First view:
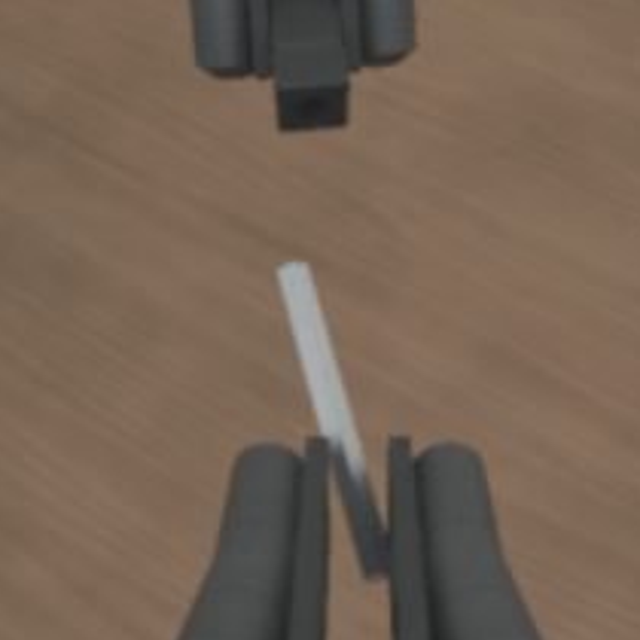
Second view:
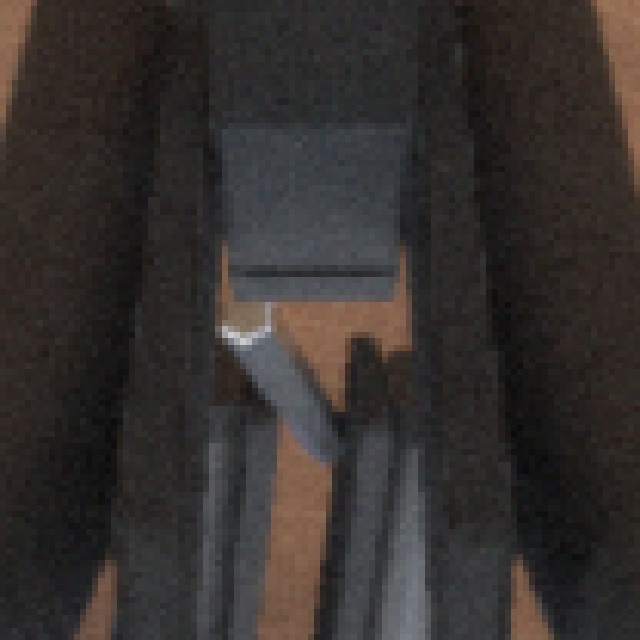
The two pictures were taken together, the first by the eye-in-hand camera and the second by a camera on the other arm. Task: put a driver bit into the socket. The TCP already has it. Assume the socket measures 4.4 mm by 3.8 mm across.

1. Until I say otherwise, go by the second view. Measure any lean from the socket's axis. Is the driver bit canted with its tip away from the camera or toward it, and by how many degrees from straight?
Tip away from the camera, 2°

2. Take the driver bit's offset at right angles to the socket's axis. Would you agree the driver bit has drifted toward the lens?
No

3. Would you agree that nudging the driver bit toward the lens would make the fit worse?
No

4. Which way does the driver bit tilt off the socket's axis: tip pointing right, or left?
left

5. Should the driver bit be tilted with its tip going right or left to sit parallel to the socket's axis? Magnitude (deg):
9° right
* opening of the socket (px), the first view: (313, 109)
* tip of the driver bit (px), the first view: (291, 269)
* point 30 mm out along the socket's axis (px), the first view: (341, 350)
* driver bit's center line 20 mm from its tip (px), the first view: (341, 444)
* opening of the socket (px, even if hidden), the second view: (313, 221)
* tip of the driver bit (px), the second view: (245, 315)
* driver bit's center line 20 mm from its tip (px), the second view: (299, 397)
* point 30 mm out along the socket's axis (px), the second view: (313, 363)
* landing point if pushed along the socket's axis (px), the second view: (234, 211)
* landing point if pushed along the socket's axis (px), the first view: (277, 114)
